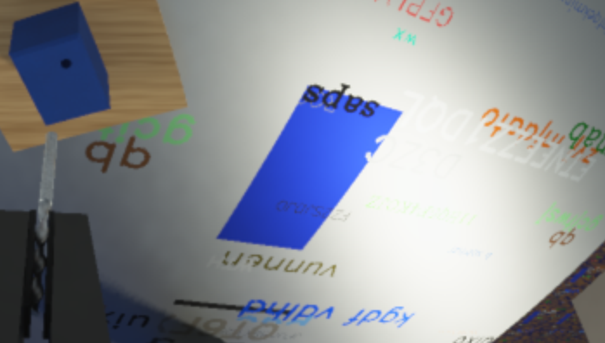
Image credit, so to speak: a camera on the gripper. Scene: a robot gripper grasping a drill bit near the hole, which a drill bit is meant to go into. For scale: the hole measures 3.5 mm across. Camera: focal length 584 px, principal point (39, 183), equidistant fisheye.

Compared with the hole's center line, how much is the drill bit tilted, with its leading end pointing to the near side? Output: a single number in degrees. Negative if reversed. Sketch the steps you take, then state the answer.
If it were straight, the drill bit would be seen about 42° from end-on
It's seen about 42° from end-on
Its rear end leans 42 - 42 = 0°
So: 0
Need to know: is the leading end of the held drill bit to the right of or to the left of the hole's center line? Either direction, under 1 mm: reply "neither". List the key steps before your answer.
Leading end at (52, 134), hole at (66, 63)
Gap along the axis ≈ 32.4 mm
Pushed straight in, it lands at (54, 65)
Its miss has a component of 11.2 px left
Scale that way ≈ 3.23 px/mm
Offset = 11.2 / 3.23 = 3.5 mm
So: Left
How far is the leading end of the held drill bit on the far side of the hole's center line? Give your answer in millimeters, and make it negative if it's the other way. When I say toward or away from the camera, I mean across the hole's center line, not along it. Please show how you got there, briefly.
Leading end at (52, 134), hole at (66, 63)
Gap along the axis ≈ 32.4 mm
Pushed straight in, it lands at (54, 65)
Its miss has a component of 2.2 px to the far side
Scale that way ≈ 2.63 px/mm
Offset = 2.2 / 2.63 = 0.8 mm
So: 0.8
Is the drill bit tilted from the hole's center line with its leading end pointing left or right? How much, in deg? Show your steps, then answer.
Leading end at (52, 134)
50 mm back along its center line: (36, 292)
If it were straight, that would be at (45, 293)
The difference has a component of 8.4 px left
At about 4.73 px/mm, that's 8.4 / 4.73 = 1.8 mm
Its rear end leans asin(1.8 / 50) = 2° that way, so its leading end points right
So: Right, 2 degrees
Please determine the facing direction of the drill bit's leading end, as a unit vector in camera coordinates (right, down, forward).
[0.08, -0.72, 0.69]
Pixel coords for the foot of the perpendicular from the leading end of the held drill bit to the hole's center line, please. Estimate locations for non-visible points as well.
(65, 133)
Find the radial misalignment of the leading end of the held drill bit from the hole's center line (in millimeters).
3.6 mm
